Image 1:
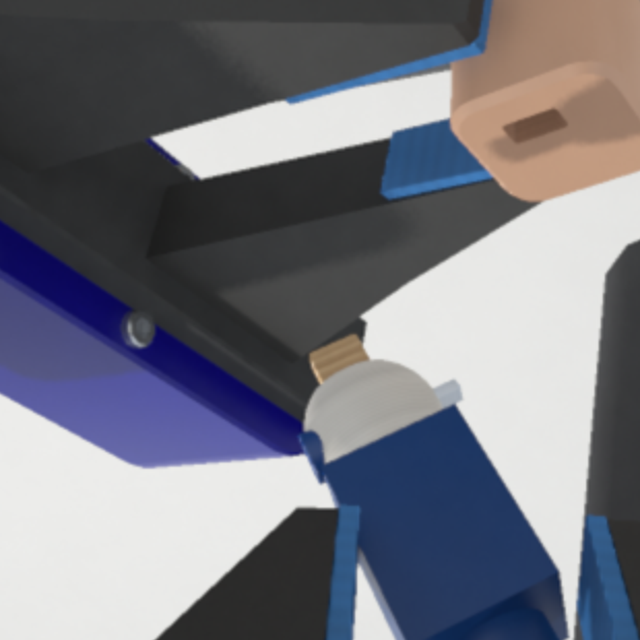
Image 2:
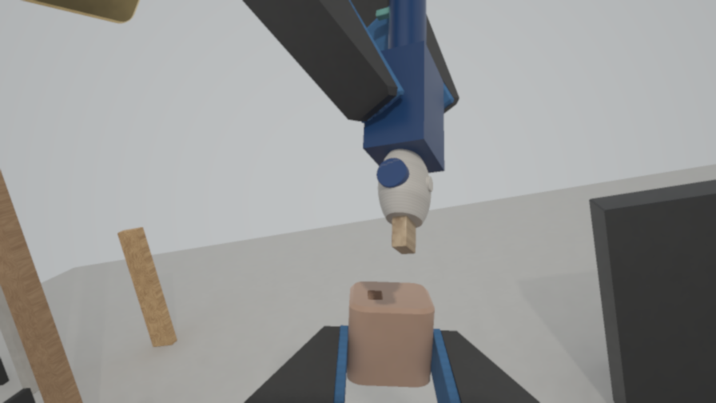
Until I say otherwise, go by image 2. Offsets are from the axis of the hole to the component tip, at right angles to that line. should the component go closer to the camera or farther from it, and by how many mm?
farther from the camera, 23 mm
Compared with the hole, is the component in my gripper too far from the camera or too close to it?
It's too close to the camera.
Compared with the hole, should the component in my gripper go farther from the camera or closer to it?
It should go farther from the camera.
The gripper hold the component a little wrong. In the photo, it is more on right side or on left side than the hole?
Right side
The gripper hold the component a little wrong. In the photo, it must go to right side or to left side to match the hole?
Left side
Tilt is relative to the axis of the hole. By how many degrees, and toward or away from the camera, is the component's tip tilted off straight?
29 degrees, toward the camera.
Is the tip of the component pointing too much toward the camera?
Yes
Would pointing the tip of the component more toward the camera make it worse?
Yes
